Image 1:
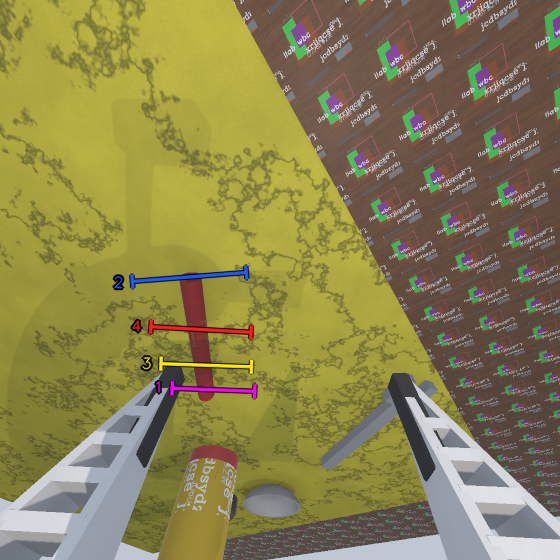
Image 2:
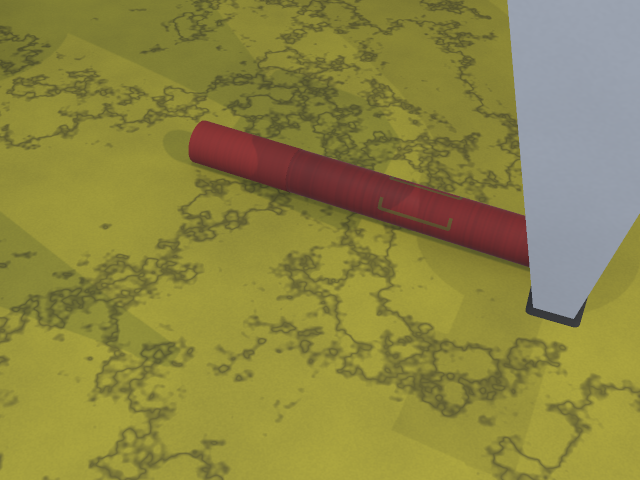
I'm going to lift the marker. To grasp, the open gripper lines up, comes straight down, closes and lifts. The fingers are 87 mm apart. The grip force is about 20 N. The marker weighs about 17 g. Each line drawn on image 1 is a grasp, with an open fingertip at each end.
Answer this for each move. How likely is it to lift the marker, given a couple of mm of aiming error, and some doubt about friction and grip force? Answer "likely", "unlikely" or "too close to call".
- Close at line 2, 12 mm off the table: unlikely
